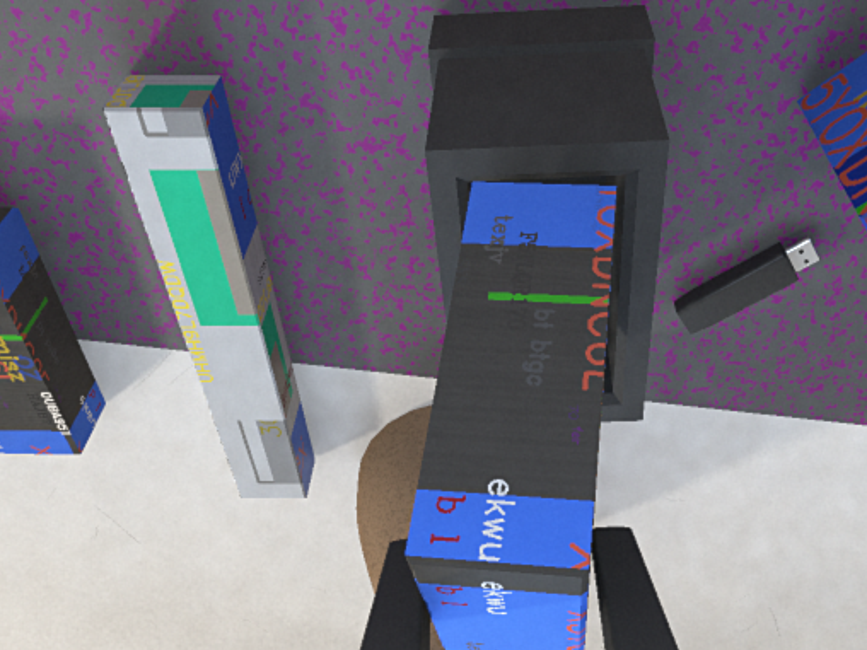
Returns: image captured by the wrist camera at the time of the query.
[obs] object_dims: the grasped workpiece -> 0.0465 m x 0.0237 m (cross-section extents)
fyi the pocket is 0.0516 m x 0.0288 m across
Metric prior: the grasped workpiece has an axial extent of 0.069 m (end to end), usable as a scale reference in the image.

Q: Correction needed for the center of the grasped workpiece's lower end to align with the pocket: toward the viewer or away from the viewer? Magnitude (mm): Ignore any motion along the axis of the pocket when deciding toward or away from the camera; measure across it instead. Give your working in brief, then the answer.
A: Leading end at (547, 279), pocket at (548, 304)
Gap along the axis ≈ 7.1 mm
Pushed straight in, it lands at (546, 258)
Its miss has a component of 45.9 px toward the viewer
Scale that way ≈ 4.35 px/mm
Offset = 45.9 / 4.35 = 10.6 mm
Answer: Away, 10.6 mm

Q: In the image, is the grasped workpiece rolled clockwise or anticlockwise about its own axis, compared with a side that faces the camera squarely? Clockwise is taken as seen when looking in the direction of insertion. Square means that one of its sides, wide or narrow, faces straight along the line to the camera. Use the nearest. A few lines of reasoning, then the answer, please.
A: Across its leading end, its midline runs from (489, 276) to (605, 281)
Square to the camera, that would run from (489, 272) to (605, 285)
So it's rolled about 6° anticlockwise
Answer: Anticlockwise

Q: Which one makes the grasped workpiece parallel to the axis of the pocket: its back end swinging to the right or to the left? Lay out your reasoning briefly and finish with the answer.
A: Leading end at (547, 279)
50 mm back along its center line: (520, 514)
If it were straight, that would be at (556, 467)
The difference has a component of 40.5 px to the left
At about 6.43 px/mm, that's 40.5 / 6.43 = 6.3 mm
Its back end leans asin(6.3 / 50) = 7° that way, so its leading end points to the right
Answer: Right

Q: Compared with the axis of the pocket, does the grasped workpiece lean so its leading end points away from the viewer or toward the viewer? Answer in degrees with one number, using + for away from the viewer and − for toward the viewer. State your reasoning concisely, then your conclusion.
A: If it were straight, the grasped workpiece would be seen about 33° from end-on
It's seen about 48° from end-on
Its back end leans 48 - 33 = 15° away from the viewer, so its leading end points toward the viewer
Answer: -15

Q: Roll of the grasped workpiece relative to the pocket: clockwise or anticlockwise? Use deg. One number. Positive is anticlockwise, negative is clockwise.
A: 0

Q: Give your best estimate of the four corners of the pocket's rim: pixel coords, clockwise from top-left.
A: (467, 187), (626, 180), (613, 398), (486, 403)

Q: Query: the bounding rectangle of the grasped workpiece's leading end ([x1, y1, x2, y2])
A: [478, 182, 611, 355]

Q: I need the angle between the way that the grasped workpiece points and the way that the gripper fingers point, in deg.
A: 22 deg

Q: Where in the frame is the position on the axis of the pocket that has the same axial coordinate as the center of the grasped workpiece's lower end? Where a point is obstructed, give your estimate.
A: (549, 325)

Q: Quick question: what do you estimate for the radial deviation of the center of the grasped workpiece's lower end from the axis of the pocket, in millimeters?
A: 10.5 mm
